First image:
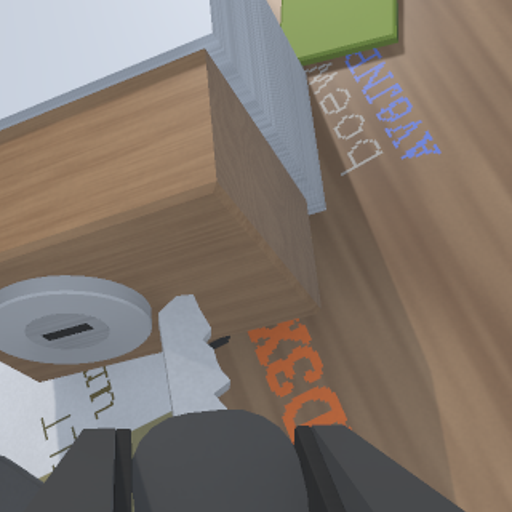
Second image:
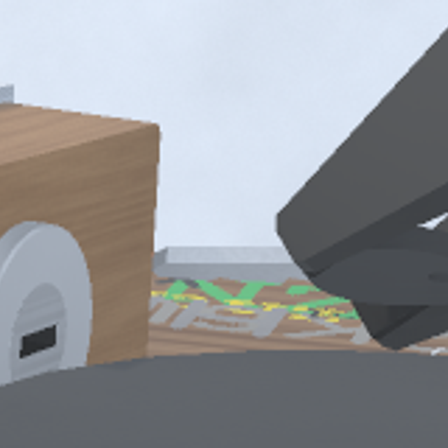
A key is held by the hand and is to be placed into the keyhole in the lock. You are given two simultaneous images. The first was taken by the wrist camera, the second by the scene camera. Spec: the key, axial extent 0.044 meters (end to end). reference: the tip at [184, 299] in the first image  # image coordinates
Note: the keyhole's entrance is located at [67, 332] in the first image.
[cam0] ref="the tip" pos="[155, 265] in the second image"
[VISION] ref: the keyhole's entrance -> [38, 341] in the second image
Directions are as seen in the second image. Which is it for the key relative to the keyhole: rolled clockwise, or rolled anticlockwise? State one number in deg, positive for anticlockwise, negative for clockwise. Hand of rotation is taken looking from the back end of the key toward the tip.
-28
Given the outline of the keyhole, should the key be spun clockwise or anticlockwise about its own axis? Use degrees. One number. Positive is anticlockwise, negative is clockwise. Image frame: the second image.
+28
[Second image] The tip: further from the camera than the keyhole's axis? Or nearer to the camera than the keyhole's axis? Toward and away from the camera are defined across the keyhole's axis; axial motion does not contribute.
Further
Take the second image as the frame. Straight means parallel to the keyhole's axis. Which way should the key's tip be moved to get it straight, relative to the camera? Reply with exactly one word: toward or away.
away
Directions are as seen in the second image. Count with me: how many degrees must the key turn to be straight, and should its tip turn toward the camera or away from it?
7 degrees, away from the camera.
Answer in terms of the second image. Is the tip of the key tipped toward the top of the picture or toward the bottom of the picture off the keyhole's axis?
Down
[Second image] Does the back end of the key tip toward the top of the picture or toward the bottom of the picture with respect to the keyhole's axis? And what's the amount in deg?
Up, 9°
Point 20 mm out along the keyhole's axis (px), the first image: [67, 440]
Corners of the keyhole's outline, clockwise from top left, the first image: [40, 335], [86, 322], [94, 328], [49, 340]
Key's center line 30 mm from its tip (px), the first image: [214, 472]
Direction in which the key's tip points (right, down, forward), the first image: [-0.11, -0.82, 0.57]
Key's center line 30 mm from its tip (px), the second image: [372, 265]
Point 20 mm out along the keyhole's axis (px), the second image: [178, 365]
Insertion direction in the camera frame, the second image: [-0.91, -0.12, 0.40]
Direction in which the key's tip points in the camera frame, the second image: [-0.96, 0.01, 0.28]
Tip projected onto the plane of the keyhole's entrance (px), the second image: [133, 261]
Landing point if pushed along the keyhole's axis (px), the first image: [183, 280]
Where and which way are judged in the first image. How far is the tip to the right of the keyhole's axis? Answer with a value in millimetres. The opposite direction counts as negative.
+19.6
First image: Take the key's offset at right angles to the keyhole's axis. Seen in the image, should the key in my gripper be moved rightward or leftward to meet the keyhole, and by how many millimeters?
Leftward, 19.6 mm
